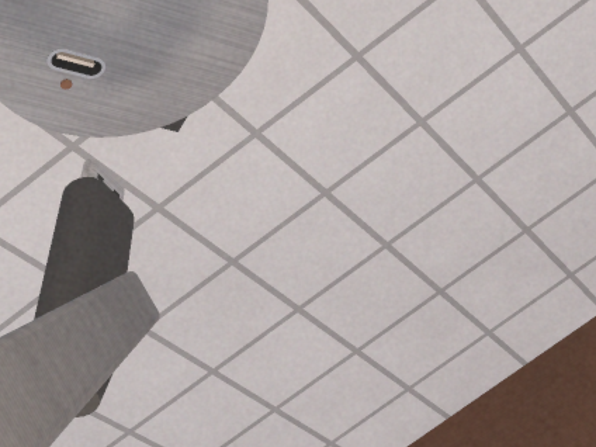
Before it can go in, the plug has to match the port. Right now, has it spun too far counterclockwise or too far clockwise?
clockwise

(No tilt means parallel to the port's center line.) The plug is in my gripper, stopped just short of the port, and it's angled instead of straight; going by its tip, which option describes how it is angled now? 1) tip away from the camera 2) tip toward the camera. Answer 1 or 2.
1

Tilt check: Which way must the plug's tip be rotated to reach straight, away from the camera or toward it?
The tip must be rotated 8.9° toward the camera.

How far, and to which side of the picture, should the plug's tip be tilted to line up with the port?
13.8° to the left

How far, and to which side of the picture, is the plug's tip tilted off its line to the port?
13.8° to the right
